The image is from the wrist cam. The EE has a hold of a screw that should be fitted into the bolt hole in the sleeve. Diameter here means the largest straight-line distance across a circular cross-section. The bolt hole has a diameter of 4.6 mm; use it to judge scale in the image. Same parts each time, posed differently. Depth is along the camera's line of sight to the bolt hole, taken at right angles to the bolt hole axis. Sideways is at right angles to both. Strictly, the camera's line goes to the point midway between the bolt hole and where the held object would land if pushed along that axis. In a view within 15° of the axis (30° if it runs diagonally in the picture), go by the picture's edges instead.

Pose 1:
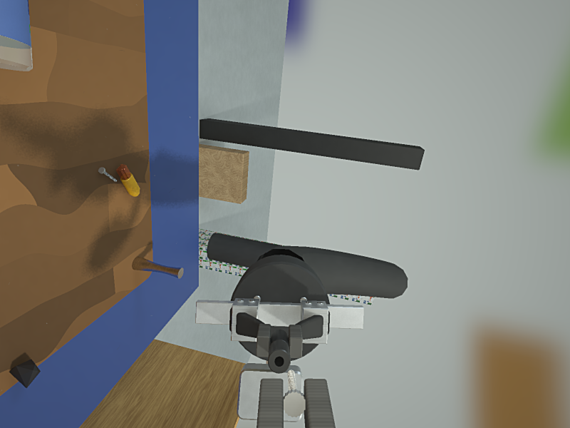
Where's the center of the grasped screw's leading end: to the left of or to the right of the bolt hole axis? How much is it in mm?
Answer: right, 4.8 mm
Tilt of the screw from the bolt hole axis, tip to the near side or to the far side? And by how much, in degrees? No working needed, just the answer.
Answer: 0°
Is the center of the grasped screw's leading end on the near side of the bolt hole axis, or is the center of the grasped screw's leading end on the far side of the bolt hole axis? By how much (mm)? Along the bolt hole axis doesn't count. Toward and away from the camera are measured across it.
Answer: near side, 2.8 mm
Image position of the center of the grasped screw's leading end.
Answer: [291, 373]
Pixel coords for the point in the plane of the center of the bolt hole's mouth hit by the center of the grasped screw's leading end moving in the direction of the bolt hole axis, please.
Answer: [289, 354]
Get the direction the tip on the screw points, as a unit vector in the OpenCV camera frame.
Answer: [-0.02, 0.17, 0.99]
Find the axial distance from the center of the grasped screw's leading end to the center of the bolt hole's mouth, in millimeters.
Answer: 25.9 mm

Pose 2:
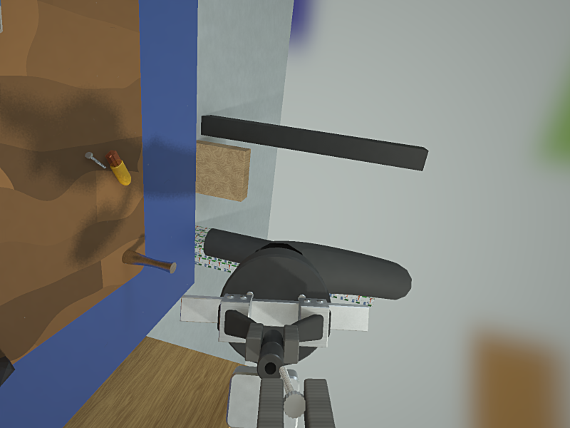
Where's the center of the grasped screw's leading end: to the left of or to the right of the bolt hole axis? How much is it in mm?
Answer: right, 4.9 mm
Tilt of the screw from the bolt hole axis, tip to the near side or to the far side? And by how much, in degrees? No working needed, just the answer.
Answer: near side, 4°
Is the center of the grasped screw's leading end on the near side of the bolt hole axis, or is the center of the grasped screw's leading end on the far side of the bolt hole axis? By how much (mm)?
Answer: 0.0 mm
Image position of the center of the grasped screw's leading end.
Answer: [282, 369]
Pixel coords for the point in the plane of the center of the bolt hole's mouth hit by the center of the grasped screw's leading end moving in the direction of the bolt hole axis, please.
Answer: [282, 368]
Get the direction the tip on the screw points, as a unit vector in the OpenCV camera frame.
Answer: [-0.14, 0.10, 0.99]
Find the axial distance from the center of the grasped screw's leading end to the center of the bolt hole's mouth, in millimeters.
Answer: 1.4 mm

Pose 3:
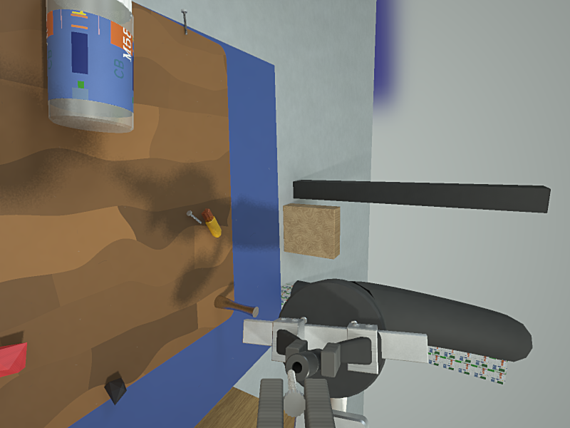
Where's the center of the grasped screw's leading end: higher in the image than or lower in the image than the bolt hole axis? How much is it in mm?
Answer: lower, 1.2 mm
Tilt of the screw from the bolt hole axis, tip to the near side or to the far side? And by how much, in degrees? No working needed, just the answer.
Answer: far side, 13°
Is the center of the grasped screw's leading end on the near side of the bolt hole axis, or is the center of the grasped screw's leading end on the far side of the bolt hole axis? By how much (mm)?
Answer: near side, 0.2 mm
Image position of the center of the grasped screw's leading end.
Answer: [291, 373]
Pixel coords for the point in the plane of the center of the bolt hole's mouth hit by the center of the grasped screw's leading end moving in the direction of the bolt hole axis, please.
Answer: [298, 370]
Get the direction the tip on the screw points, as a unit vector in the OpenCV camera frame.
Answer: [-0.02, 0.17, 0.99]
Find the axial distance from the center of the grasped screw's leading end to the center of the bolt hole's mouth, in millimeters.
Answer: 11.4 mm

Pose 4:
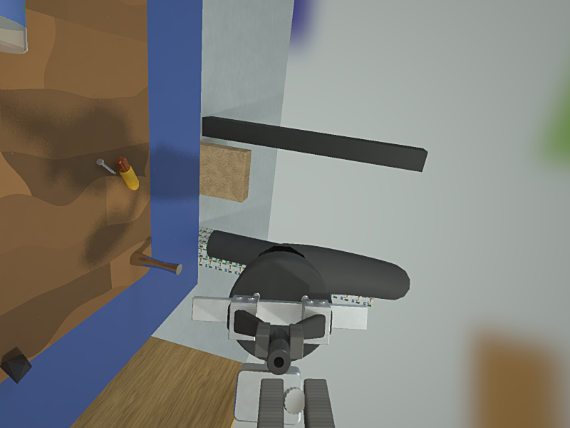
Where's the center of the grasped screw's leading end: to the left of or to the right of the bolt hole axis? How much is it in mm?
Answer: left, 3.5 mm
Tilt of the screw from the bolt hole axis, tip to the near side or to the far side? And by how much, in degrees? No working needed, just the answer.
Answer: far side, 7°
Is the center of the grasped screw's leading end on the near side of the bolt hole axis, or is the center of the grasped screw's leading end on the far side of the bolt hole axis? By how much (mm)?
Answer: far side, 1.5 mm
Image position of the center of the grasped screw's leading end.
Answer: [269, 380]
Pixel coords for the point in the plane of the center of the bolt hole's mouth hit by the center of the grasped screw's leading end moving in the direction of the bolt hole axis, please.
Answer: [270, 365]
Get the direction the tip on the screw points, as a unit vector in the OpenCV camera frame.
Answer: [-0.34, 0.25, 0.91]
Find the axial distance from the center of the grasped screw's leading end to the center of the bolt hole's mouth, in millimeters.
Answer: 17.4 mm

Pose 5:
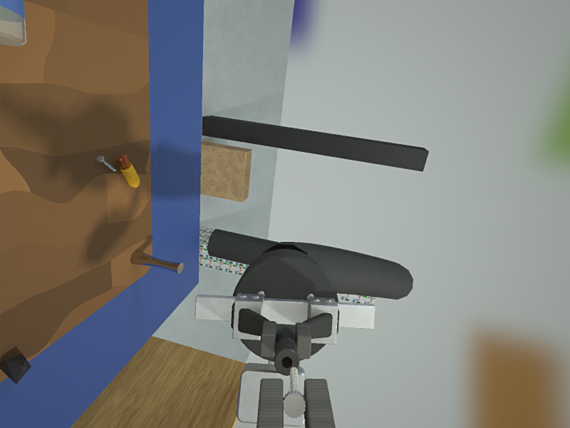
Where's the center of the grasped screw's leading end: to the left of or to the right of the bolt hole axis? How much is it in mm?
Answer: right, 2.5 mm
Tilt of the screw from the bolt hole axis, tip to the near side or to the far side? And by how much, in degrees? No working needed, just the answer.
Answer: near side, 3°
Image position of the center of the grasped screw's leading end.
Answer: [293, 370]
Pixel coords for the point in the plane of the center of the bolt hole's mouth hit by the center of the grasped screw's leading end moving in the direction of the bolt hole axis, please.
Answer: [292, 362]
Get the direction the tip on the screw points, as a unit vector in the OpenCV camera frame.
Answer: [0.03, 0.12, 0.99]
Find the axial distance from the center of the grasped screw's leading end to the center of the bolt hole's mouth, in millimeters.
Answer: 10.6 mm

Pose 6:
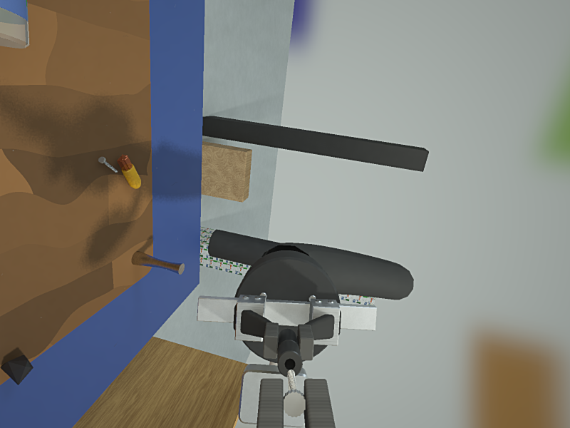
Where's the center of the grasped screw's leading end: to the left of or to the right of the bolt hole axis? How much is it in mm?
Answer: 0.0 mm
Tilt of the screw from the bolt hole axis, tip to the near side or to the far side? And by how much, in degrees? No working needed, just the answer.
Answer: 0°
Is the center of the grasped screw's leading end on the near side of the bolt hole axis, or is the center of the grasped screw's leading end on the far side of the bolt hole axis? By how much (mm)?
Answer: 0.0 mm
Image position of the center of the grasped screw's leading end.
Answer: [291, 373]
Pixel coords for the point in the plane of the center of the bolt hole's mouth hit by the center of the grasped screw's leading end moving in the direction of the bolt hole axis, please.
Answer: [290, 364]
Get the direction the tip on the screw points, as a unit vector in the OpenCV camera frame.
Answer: [-0.02, 0.17, 0.99]
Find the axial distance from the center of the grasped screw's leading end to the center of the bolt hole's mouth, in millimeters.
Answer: 11.4 mm
